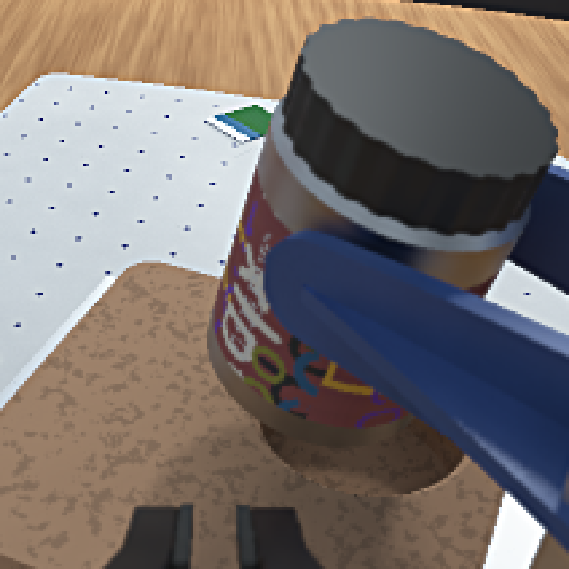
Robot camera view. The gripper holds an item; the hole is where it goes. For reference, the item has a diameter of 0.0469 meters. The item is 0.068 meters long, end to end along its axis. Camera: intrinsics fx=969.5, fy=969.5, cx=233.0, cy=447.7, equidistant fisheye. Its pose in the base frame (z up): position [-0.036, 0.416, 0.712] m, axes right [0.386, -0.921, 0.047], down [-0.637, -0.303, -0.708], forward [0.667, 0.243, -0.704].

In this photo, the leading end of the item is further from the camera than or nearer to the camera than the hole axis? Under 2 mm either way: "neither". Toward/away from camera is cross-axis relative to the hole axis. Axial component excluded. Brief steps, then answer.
Leading end at (315, 360), hole at (366, 410)
Gap along the axis ≈ 17.2 mm
Pushed straight in, it lands at (307, 421)
Its miss has a component of 20.5 px nearer to the camera
Scale that way ≈ 3.04 px/mm
Offset = 20.5 / 3.04 = 6.7 mm
Answer: nearer
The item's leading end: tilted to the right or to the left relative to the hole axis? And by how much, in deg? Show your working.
Leading end at (315, 360)
50 mm back along its center line: (397, 173)
If it were straight, that would be at (343, 143)
The difference has a component of 58.0 px to the right
At about 5.76 px/mm, that's 58.0 / 5.76 = 10.1 mm
Its tail end leans asin(10.1 / 50) = 12° that way, so its leading end points to the left
Answer: left, 12°
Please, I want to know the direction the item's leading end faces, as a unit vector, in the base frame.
[0.07, 0.22, -0.97]
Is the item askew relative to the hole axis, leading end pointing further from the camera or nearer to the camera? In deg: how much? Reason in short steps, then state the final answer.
If it were straight, the item would be seen about 51° from end-on
It's seen about 45° from end-on
Its tail end leans 51 - 45 = 6° nearer to the camera, so its leading end points further from the camera
Answer: further, 6°
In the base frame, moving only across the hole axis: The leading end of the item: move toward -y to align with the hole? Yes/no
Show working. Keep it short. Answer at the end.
Move to the right ≈ 12.4 mm, along [0.21, -0.98, 0.00]
Move further from the camera ≈ 6.8 mm, along [0.98, 0.21, 0.00]
y: 12.4 × -0.98 + 6.8 × 0.21 = -10.7 mm
Answer: yes
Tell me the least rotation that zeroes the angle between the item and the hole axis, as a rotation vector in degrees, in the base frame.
[-13, 4, 0]
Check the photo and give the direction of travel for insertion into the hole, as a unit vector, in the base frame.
[0.00, 0.00, -1.00]
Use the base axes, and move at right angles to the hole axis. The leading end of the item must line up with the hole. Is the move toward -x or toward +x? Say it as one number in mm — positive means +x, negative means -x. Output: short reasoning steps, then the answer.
Move to the right ≈ 12.4 mm, along [0.21, -0.98, 0.00]
Move further from the camera ≈ 6.8 mm, along [0.98, 0.21, 0.00]
x: 12.4 × 0.21 + 6.8 × 0.98 = 9.3 mm
Answer: 9.3
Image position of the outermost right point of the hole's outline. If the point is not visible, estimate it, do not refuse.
(471, 428)
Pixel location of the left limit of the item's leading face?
(216, 330)
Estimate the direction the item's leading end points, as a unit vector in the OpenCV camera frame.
[-0.22, 0.58, 0.78]
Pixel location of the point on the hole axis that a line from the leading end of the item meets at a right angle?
(377, 350)
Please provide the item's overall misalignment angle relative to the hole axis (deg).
13°
